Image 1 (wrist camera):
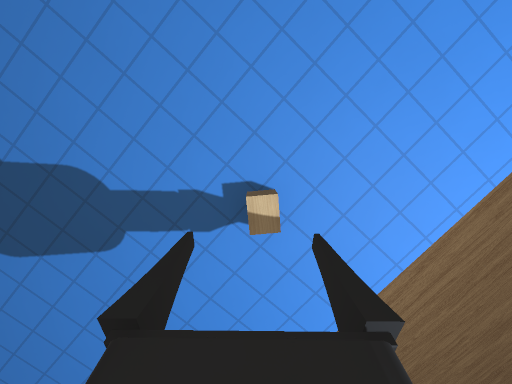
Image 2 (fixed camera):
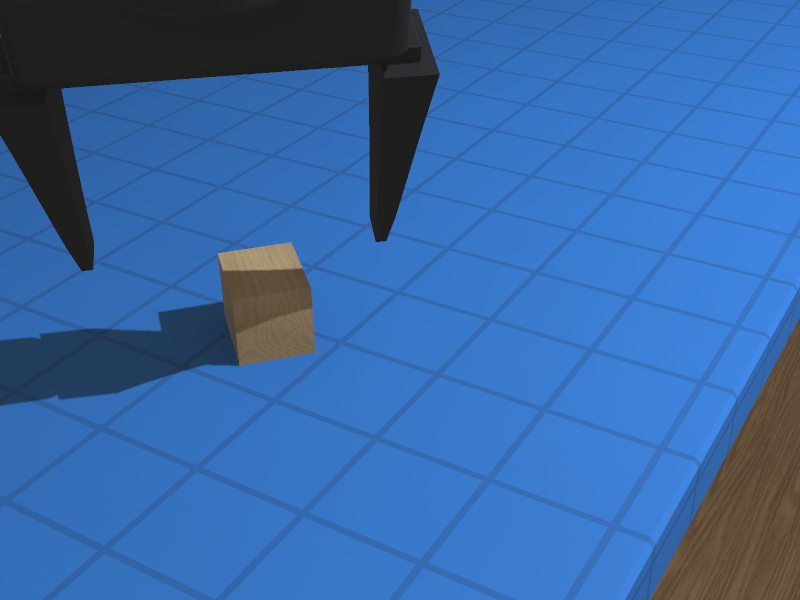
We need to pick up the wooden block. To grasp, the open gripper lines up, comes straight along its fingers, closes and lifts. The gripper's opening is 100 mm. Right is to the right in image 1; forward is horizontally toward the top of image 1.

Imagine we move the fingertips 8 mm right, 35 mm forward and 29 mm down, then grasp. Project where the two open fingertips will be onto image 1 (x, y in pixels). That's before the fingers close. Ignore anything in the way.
(209, 192) and (314, 194)

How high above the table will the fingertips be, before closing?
21 mm

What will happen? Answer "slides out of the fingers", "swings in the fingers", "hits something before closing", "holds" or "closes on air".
holds

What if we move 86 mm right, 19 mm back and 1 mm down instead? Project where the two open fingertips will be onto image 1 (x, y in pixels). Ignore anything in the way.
(295, 258) and (410, 260)

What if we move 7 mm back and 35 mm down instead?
(204, 231) and (302, 232)
